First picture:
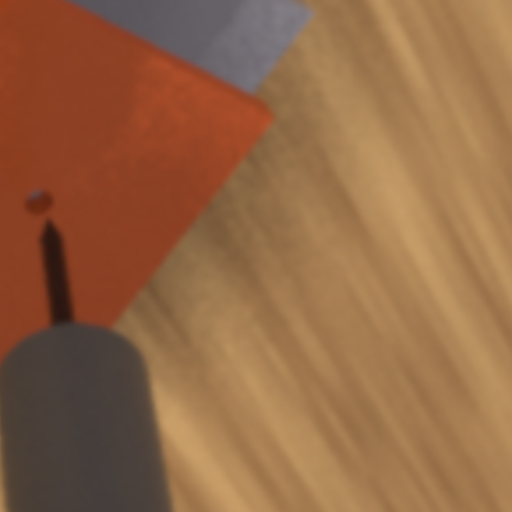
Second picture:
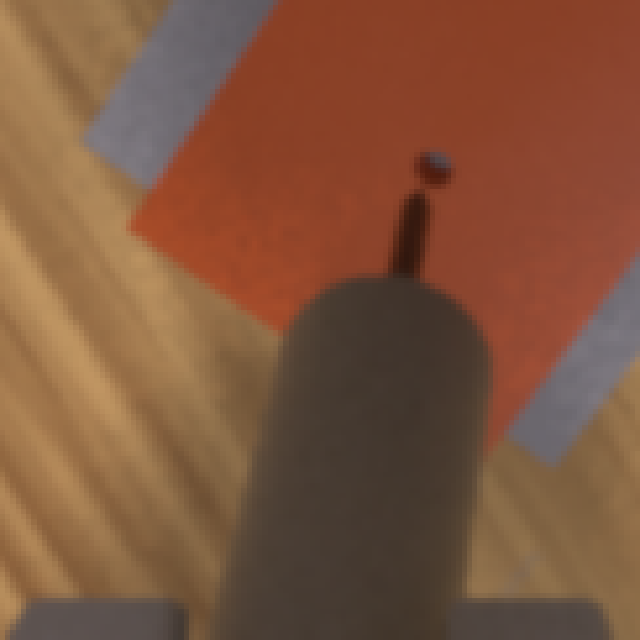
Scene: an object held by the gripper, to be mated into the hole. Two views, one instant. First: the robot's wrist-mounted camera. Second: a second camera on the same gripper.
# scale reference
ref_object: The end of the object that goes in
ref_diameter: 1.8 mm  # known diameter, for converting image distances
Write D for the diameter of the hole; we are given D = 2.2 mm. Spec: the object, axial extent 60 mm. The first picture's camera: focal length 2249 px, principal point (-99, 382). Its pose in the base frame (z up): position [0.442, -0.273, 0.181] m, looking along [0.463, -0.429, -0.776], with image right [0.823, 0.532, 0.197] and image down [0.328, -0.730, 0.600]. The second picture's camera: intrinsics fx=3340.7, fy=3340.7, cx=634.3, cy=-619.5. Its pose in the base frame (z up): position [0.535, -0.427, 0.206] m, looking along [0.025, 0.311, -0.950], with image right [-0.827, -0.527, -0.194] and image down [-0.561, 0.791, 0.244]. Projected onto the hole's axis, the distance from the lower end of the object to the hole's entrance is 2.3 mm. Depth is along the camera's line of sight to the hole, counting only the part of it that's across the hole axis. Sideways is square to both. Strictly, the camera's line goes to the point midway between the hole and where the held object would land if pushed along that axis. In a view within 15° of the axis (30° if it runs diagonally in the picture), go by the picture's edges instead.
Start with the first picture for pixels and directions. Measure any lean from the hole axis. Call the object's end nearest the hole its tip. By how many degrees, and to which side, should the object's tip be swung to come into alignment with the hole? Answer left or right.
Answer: 9.6 degrees, left
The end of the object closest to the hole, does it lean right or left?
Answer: It leans right.
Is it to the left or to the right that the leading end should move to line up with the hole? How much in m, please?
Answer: 0.0001 m left
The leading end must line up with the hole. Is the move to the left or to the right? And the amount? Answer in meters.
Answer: 0.0001 m left
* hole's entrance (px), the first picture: (39, 203)
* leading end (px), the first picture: (48, 219)
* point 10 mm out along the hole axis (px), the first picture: (73, 277)
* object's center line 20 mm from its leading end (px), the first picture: (72, 388)
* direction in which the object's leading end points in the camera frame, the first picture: [-0.03, -0.63, 0.77]
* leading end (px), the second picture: (420, 189)
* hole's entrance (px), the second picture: (433, 169)
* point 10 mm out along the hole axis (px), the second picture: (385, 259)
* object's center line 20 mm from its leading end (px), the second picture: (383, 378)
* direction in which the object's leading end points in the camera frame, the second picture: [0.03, -0.22, 0.97]
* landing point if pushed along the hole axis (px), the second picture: (431, 169)
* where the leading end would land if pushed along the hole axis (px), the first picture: (41, 202)
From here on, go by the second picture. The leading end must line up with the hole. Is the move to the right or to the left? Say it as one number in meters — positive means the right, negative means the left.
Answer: +0.0001
